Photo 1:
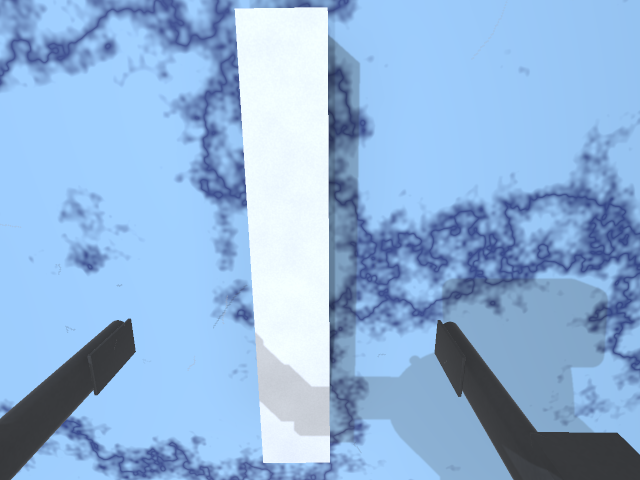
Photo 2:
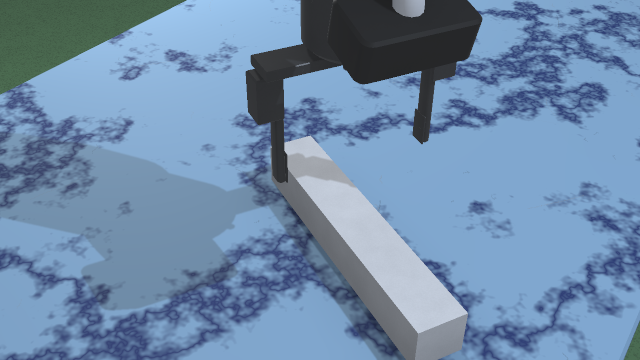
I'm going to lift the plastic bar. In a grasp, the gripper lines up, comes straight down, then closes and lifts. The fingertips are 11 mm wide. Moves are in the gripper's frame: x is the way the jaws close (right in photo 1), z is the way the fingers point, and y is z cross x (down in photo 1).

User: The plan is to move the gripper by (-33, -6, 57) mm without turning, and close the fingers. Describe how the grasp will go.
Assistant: A finger hits the plastic bar on the way in.
